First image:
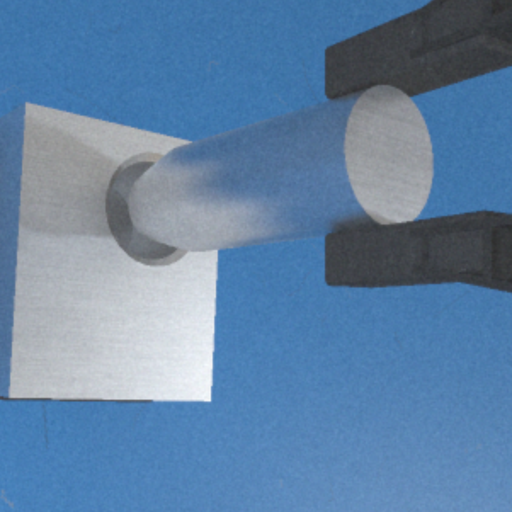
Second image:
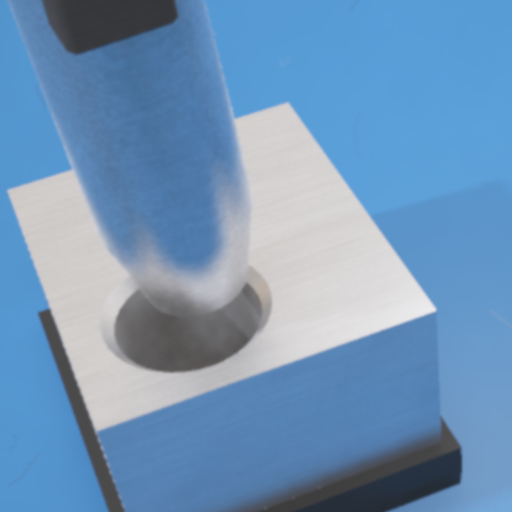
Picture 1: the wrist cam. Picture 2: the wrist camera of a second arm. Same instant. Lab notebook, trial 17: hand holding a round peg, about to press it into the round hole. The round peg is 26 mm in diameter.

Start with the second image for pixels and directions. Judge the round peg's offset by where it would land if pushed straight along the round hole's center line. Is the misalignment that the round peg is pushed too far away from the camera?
Yes

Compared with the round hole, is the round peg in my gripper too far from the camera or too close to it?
It's too far from the camera.

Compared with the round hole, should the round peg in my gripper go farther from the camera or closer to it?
It should go closer to the camera.

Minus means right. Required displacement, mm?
3.0 mm

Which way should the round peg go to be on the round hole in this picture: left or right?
left

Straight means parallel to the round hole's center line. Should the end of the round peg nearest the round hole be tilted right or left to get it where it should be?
left

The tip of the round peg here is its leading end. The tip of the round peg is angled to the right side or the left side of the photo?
It is angled to the right side.

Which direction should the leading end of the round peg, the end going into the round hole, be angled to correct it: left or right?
left
